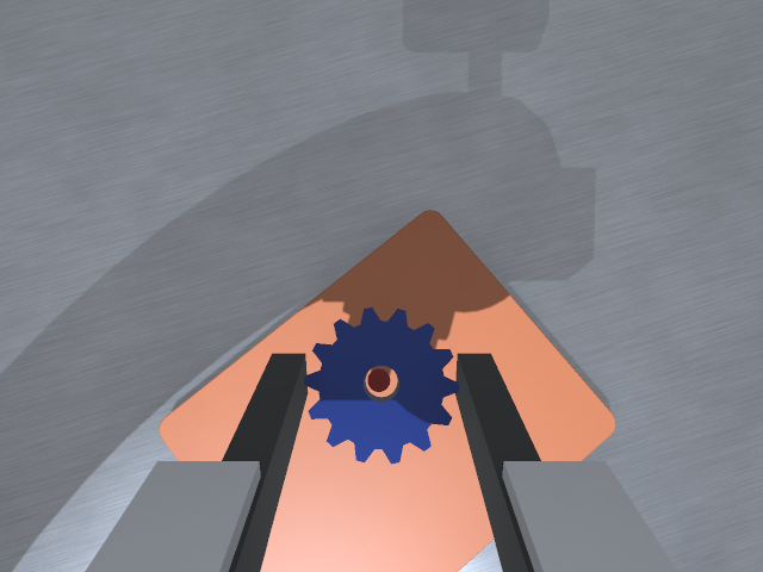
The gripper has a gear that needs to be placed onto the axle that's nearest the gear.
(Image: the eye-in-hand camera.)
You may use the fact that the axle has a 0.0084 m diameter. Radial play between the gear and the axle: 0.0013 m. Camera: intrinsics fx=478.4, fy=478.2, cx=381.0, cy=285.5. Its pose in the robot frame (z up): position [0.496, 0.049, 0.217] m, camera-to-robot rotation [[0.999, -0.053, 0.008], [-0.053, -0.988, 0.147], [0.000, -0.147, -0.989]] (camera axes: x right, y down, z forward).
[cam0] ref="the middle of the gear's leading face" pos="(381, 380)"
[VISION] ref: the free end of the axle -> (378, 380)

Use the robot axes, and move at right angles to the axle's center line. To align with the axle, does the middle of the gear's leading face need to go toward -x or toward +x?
-x
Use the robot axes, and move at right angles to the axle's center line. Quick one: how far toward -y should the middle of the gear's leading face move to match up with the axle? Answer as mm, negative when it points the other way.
0.4
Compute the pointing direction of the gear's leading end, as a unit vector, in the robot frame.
[0.00, 0.00, -1.00]
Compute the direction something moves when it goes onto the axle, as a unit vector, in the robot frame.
[0.00, 0.00, -1.00]
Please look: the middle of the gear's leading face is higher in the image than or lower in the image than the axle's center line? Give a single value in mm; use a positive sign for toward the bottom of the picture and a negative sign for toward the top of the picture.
-0.4
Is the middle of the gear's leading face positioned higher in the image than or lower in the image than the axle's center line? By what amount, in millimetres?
Higher, 0.4 mm
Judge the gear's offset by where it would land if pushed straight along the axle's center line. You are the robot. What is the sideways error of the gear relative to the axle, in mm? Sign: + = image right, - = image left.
+1.0 mm
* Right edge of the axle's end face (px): (390, 380)
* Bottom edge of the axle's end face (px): (378, 392)
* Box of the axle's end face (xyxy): [367, 369, 390, 392]
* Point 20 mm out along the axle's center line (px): (378, 383)
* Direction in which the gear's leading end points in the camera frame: [0.00, 0.15, 0.99]
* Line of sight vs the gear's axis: 3°
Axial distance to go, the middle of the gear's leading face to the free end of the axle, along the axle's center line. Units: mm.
Can't tell exactly from nearly end-on: about 0 to 18 mm. A look from the side would settle it.
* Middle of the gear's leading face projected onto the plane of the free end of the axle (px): (381, 379)
